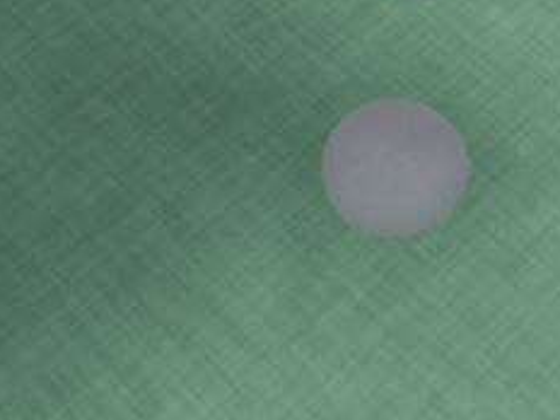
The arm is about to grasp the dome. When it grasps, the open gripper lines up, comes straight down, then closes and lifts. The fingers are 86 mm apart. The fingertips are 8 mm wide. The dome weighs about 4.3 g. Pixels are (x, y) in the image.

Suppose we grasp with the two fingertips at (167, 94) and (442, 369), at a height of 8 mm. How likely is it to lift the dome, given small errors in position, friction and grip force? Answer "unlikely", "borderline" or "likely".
unlikely
